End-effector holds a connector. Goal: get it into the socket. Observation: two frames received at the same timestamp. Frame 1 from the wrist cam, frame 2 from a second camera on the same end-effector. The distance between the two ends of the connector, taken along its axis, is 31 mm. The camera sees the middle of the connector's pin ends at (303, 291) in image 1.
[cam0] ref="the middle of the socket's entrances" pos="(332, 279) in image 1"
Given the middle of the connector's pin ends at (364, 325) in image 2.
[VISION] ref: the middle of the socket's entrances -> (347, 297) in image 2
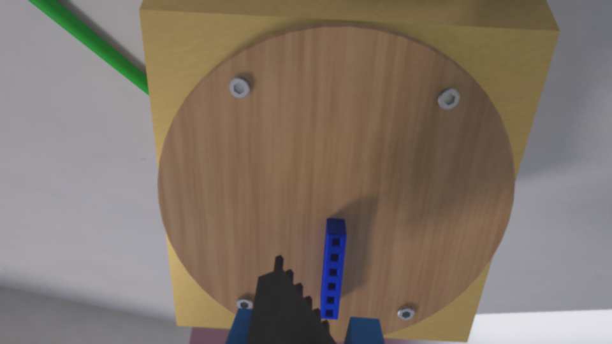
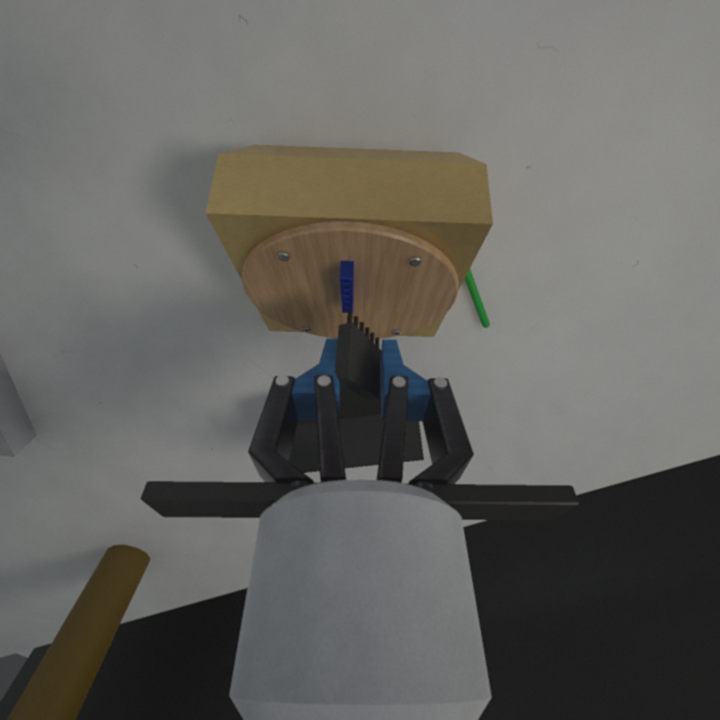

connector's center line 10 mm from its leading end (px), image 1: (302, 324)
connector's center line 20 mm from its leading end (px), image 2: (362, 366)
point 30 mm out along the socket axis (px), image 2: (343, 362)
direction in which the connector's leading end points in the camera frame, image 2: [0.05, -0.90, 0.42]
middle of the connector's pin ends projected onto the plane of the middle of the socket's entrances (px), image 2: (365, 303)
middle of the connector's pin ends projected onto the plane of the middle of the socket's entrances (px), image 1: (305, 265)
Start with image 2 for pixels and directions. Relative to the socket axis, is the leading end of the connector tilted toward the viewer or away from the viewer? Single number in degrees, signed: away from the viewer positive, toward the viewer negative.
5
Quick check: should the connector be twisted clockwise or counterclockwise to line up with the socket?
clockwise
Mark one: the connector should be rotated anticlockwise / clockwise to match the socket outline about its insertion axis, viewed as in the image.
clockwise
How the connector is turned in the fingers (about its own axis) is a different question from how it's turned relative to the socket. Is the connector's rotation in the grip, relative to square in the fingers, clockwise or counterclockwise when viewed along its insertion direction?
Counterclockwise
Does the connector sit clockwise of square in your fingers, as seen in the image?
No
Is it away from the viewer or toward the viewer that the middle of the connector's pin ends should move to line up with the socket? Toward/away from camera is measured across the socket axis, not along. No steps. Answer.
toward
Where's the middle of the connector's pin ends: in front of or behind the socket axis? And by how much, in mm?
4 mm behind
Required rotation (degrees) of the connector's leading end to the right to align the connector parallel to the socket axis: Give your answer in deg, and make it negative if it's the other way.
-1
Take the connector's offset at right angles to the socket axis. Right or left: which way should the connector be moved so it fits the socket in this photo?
left
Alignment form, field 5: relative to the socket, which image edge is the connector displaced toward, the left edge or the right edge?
Right edge
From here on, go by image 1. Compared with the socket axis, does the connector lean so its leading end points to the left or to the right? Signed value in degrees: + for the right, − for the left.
-1
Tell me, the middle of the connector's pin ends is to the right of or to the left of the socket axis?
left
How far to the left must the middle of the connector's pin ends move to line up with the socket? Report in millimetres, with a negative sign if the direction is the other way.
-8
